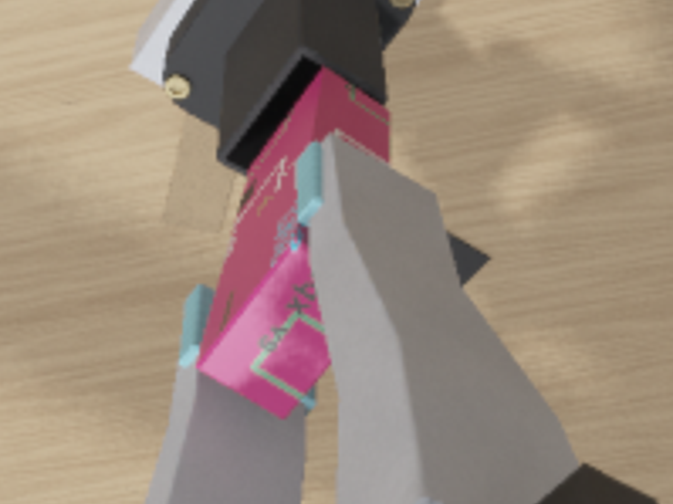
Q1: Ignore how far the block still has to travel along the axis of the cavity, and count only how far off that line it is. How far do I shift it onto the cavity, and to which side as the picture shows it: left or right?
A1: 3.6 mm to the left
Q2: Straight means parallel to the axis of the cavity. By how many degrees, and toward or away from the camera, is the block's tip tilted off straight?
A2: 10 degrees, away from the camera.
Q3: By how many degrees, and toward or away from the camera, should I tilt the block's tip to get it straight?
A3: 10 degrees, toward the camera.
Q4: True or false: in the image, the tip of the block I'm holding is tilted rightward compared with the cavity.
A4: True
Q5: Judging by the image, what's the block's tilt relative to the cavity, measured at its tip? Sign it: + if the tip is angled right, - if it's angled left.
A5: 4°
